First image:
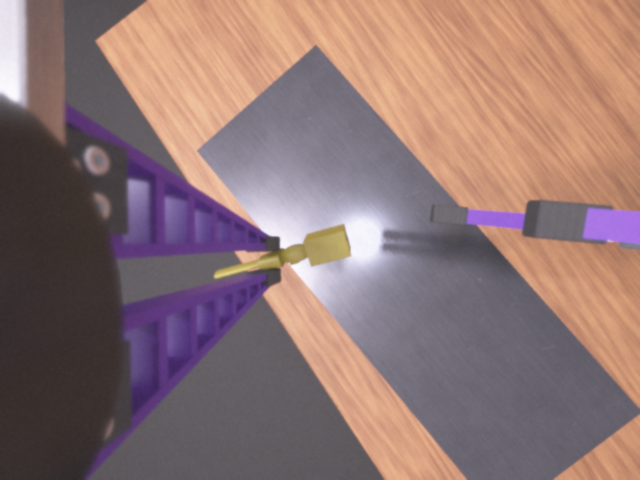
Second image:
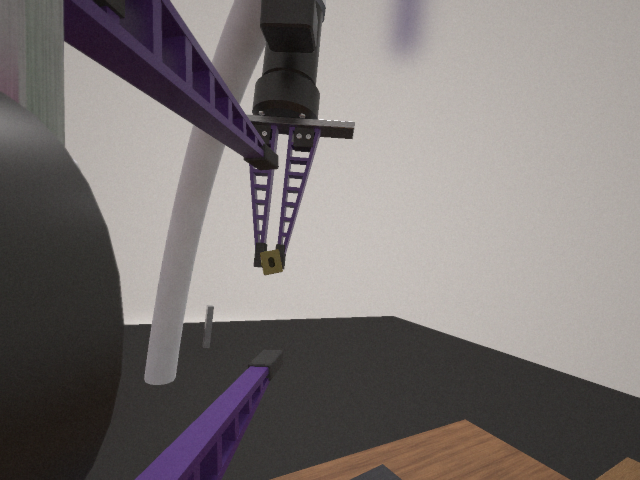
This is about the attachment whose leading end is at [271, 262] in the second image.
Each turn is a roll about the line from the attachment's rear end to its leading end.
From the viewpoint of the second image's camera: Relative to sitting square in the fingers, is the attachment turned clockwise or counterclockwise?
Counterclockwise
